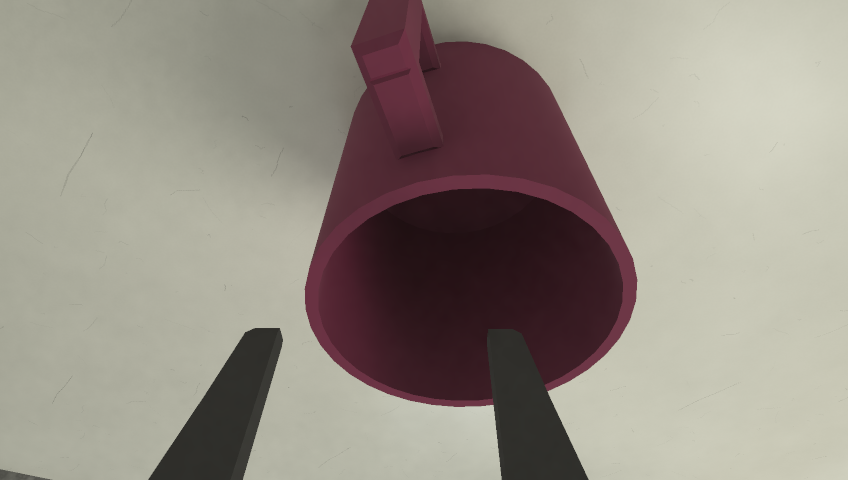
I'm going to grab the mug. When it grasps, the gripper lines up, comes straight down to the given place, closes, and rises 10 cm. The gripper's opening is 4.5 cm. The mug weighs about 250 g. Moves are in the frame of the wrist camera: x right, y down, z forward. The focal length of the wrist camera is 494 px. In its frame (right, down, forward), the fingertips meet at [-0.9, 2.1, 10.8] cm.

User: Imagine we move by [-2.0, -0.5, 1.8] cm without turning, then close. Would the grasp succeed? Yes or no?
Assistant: No
